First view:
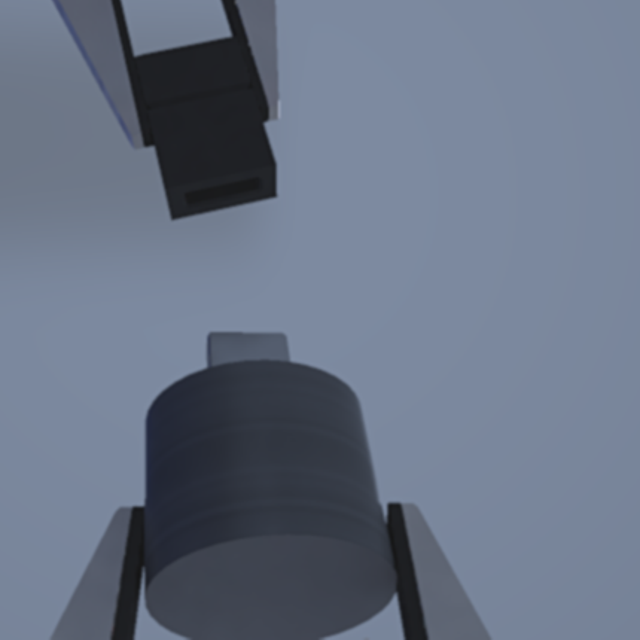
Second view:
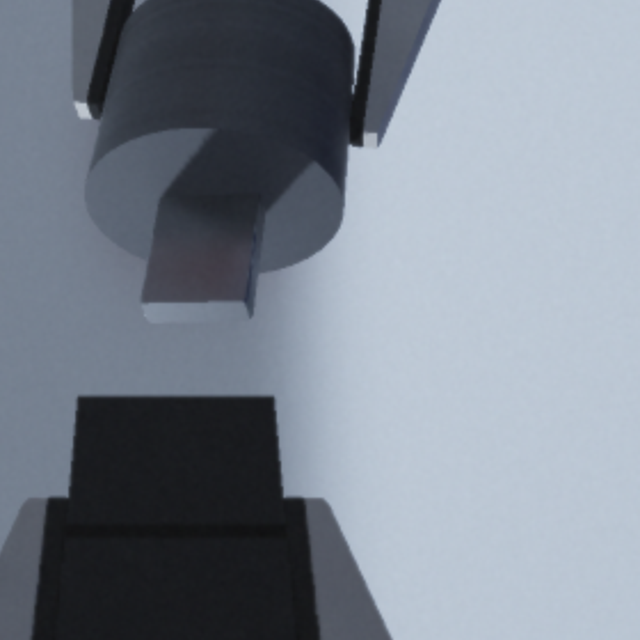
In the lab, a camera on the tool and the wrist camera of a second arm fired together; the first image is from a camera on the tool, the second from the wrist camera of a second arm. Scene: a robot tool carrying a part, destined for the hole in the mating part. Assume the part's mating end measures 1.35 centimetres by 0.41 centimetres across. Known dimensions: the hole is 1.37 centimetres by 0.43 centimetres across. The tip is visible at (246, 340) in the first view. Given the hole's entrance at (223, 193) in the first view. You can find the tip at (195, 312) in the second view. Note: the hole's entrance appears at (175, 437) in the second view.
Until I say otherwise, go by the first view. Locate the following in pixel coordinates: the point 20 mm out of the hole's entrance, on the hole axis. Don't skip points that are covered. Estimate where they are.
(249, 289)
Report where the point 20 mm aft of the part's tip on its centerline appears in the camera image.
(256, 438)
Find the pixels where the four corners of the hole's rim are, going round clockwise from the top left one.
(185, 194), (259, 178), (260, 191), (187, 207)
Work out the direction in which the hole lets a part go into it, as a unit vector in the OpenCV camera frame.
[-0.24, -0.81, 0.53]
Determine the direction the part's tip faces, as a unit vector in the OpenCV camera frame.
[-0.08, -0.63, 0.77]
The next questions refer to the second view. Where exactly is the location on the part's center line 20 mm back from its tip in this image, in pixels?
(215, 187)
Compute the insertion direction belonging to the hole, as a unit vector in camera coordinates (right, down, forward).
[0.00, 0.46, -0.89]
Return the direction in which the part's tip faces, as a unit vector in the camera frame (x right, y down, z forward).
[-0.14, 0.70, -0.70]
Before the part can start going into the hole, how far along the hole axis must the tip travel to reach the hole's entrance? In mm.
27.2 mm
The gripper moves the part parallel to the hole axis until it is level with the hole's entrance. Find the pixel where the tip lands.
(198, 468)
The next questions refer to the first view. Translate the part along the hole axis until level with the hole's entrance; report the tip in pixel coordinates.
(211, 208)
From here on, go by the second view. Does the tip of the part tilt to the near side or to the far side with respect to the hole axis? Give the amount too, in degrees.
18° to the far side
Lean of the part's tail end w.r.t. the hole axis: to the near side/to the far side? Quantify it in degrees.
18° to the near side
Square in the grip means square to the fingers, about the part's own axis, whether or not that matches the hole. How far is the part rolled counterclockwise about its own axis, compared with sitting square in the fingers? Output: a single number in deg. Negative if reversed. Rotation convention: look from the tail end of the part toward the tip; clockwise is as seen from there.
-8
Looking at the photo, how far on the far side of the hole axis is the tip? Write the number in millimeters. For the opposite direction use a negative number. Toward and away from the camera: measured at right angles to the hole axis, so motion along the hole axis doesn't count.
4.2
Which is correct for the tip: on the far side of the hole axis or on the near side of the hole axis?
Far side
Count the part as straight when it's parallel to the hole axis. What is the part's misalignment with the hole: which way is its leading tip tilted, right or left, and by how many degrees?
Left, 8 degrees
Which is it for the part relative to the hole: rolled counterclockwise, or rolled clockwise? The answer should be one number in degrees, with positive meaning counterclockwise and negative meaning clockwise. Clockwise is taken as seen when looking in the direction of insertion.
-11
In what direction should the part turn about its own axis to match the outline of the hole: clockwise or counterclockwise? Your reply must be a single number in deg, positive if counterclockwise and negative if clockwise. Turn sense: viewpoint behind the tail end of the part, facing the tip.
11
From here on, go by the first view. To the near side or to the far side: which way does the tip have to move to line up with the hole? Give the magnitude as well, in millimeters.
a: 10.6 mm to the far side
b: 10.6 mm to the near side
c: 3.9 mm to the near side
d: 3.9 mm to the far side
c
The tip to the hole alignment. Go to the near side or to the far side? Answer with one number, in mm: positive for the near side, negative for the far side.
3.9
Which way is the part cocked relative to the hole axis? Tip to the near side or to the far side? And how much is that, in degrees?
18° to the far side
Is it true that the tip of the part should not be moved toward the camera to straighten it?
No
